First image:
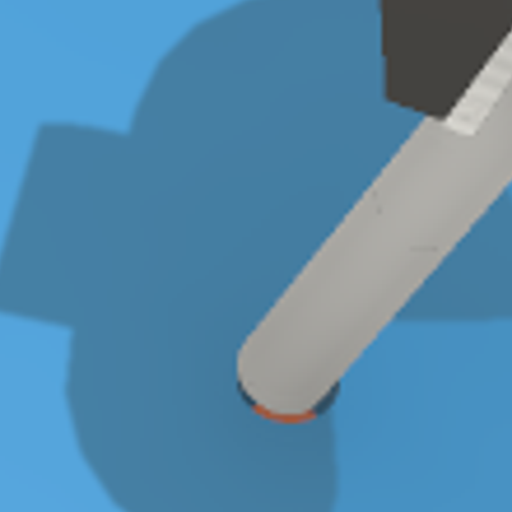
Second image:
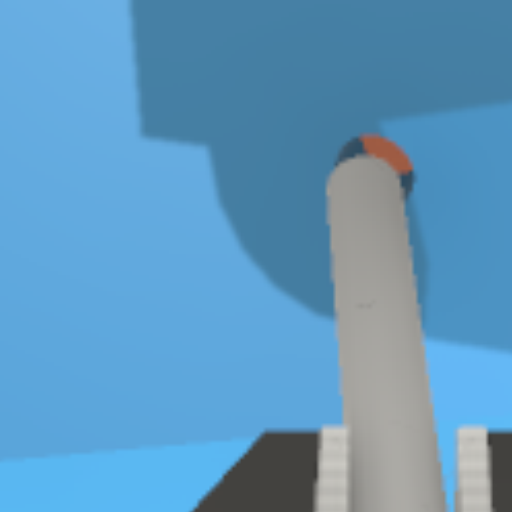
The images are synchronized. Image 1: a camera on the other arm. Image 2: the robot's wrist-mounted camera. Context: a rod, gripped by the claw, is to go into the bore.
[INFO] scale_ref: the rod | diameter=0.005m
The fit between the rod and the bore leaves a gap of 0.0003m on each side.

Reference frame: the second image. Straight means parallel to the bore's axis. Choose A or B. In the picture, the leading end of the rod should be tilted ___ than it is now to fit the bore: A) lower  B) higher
A
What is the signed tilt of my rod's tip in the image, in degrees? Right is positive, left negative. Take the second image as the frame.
-19°
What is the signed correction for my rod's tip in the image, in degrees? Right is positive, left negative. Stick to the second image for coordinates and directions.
19°
